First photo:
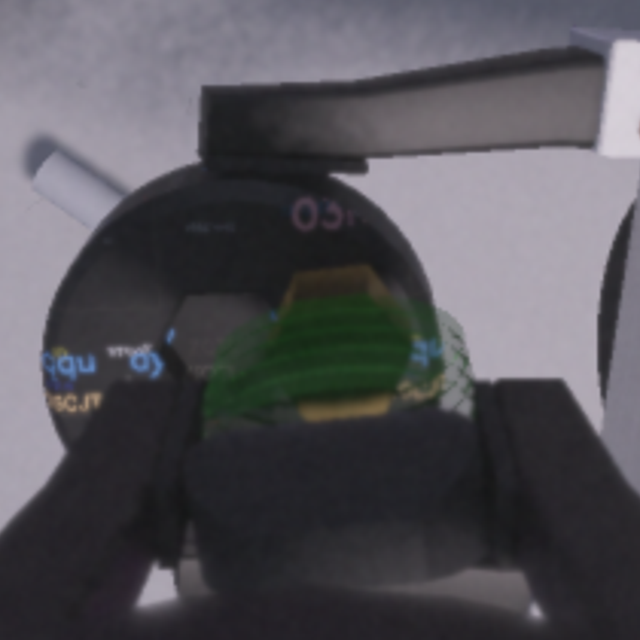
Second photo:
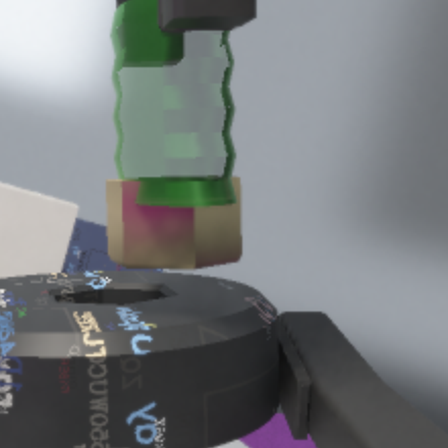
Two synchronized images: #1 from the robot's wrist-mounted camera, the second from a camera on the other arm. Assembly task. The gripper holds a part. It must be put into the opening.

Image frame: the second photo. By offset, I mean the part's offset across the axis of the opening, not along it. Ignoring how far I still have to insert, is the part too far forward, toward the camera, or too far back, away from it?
It's too far forward.
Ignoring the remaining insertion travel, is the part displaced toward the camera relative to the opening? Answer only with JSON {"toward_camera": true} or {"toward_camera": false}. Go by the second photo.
{"toward_camera": true}
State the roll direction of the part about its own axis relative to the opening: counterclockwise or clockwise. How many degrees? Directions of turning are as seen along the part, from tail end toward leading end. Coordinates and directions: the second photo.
counterclockwise, 5°
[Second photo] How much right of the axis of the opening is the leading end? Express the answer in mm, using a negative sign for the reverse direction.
9.4
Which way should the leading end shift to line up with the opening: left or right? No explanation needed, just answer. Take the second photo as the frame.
left
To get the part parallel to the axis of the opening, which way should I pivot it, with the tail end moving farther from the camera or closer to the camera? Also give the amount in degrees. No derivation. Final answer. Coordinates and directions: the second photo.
0°
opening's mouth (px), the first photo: (227, 355)
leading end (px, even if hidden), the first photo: (339, 324)
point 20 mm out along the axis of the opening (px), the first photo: (212, 416)
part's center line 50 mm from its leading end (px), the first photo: (336, 516)
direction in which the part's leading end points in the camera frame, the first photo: [0.01, -0.28, 0.96]
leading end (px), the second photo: (173, 261)
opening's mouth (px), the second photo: (111, 292)
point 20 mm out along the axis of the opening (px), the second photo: (107, 167)
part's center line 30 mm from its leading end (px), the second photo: (168, 45)
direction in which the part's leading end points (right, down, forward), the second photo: [0.03, 1.00, 0.06]
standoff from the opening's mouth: 6.8 mm
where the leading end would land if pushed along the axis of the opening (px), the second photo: (174, 308)
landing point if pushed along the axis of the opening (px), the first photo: (339, 306)
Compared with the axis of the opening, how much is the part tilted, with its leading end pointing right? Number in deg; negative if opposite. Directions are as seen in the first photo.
0
